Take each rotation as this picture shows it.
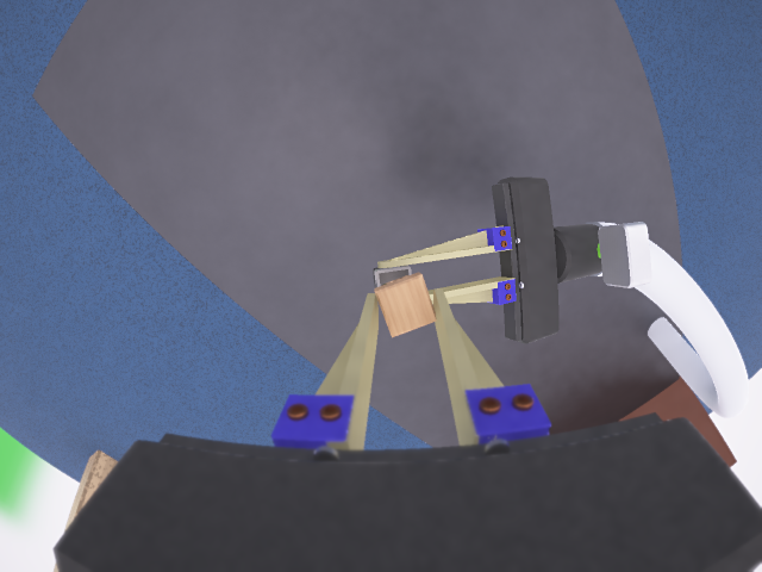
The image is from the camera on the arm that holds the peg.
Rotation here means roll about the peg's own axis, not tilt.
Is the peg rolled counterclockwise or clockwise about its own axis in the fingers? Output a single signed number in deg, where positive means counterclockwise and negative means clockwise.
+17
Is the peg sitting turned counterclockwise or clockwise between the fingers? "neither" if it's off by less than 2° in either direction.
counterclockwise
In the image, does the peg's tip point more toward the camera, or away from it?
away
